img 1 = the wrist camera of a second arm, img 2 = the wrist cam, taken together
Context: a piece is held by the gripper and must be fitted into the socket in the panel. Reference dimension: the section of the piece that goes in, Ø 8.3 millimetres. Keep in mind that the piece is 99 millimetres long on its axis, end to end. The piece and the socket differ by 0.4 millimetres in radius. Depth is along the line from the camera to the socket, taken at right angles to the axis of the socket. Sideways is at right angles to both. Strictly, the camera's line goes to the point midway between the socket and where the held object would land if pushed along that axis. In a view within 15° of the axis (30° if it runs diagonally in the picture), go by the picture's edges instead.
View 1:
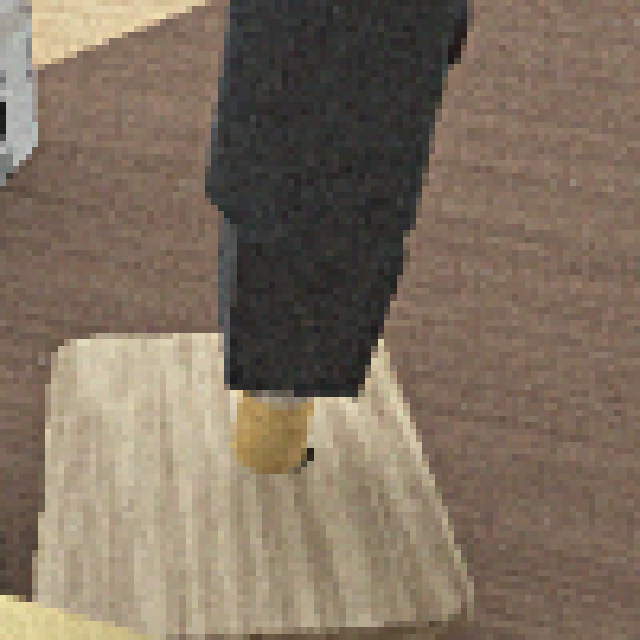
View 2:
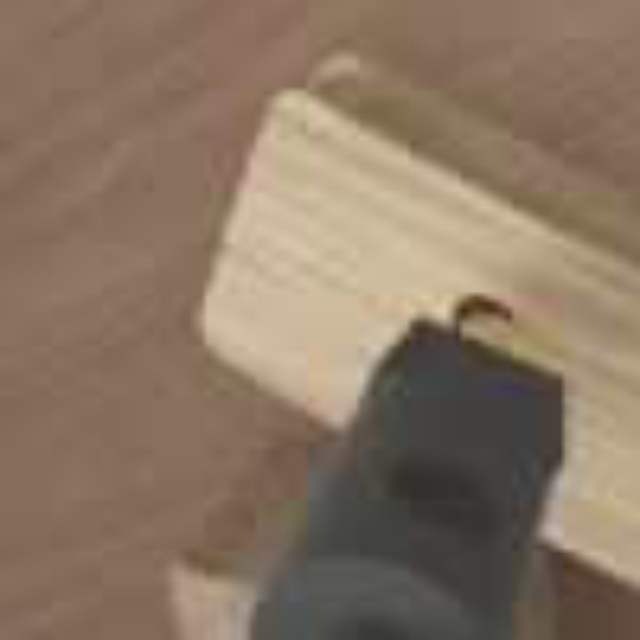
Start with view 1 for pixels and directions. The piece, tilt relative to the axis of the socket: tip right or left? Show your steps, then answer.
Tip at (267, 452)
50 mm back along its center line: (338, 43)
If it were straight, that would be at (267, 16)
The difference has a component of 70.2 px right
At about 9.99 px/mm, that's 70.2 / 9.99 = 7.0 mm
Its tail end leans asin(7.0 / 50) = 8° that way, so its tip points left
Answer: left
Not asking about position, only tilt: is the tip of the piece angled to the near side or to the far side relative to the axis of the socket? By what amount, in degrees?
far side, 8°
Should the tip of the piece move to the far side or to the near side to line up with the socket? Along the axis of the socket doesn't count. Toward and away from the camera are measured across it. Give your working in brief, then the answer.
View 1: tip at (267, 452), socket at (275, 454)
View 2: tip at (491, 345), socket at (485, 328)
Let g be the gap along the axis, d the offset away from view 1's camera, and s the offset to the right in view 1
s ≈ -0.9 mm
In view 1 it looks 0.2 mm out along the axis: 0.88 g + 0.47 d = 0.2
In view 2 it looks 1.8 mm across the axis (right is positive): -0.99 d - 0.12 s = 1.8
Solving: g = 1.1 mm, d = -1.7 mm
Answer: far side
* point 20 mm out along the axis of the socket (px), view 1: (275, 292)
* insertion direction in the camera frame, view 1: [-0.04, 0.93, 0.36]
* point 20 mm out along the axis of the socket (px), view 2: (424, 407)
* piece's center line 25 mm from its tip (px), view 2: (455, 441)
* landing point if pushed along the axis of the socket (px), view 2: (494, 341)
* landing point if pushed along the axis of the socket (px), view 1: (267, 461)
